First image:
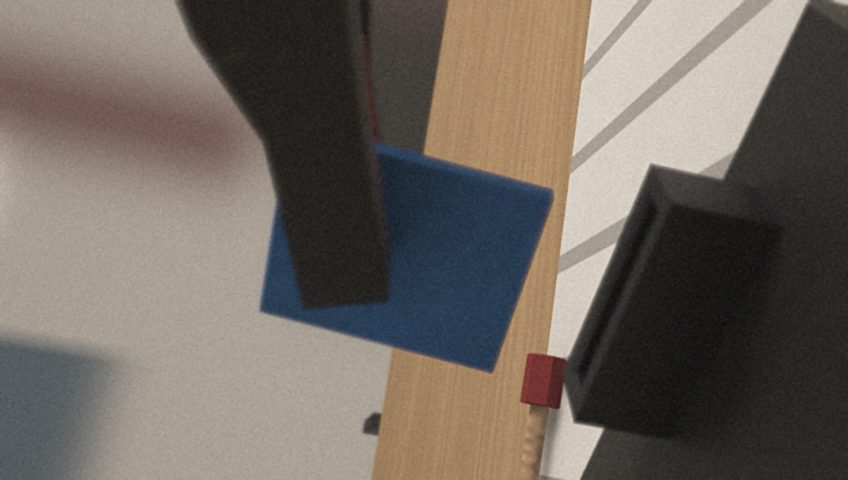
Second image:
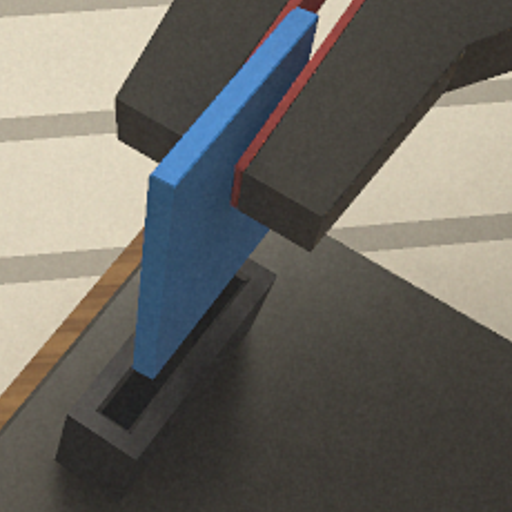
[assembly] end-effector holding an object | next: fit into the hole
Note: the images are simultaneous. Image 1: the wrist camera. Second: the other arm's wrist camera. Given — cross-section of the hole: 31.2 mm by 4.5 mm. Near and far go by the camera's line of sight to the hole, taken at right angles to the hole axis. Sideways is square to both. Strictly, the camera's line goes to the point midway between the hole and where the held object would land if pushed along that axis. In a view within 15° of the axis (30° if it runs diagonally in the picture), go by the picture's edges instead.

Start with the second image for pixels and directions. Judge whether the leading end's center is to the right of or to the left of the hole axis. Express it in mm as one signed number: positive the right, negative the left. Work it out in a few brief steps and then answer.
Leading end at (204, 296), hole at (175, 342)
Gap along the axis ≈ 13.3 mm
Pushed straight in, it lands at (182, 348)
Its miss has a component of 8.8 px to the right
Scale that way ≈ 7.14 px/mm
Offset = 8.8 / 7.14 = 1.2 mm
Answer: 1.2

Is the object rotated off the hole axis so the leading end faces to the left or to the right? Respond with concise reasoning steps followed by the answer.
Leading end at (204, 296)
30 mm back along its center line: (231, 130)
If it were straight, that would be at (266, 145)
The difference has a component of 38.4 px to the left
At about 9.3 px/mm, that's 38.4 / 9.3 = 4.1 mm
Its rear end leans asin(4.1 / 30) = 8° that way, so its leading end points to the right
Answer: right

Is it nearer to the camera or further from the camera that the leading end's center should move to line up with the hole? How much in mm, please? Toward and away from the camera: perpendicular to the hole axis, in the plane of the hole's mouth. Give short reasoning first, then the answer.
The second image: leading end at (204, 296), hole at (175, 342)
The first image: leading end at (521, 286), hole at (610, 298)
Let g be the gap along the axis, d the offset away from the second image's camera, and s the offset to the right in the second image
s ≈ 1.2 mm
In the second image it looks 6.9 mm out along the axis: 0.54 g + 0.84 d - 0.01 s = 6.9
In the first image it looks 12.1 mm out along the axis: 0.94 g - 0.11 d - 0.34 s = 12.1
Solving: g = 13.3 mm, d = -0.3 mm
Answer: 0.3 mm further

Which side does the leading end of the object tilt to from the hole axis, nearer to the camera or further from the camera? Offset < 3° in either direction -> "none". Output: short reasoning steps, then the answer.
If it were straight, the object would be seen about 36° from end-on
It's seen about 37° from end-on
Its rear end leans 37 - 36 = 1° further from the camera, so its leading end points nearer to the camera
Answer: none
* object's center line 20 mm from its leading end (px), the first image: (383, 249)
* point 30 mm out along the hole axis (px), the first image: (405, 257)
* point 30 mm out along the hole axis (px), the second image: (227, 213)
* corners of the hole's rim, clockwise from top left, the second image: (219, 262), (245, 278), (129, 428), (101, 410)
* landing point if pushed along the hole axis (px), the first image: (612, 304)
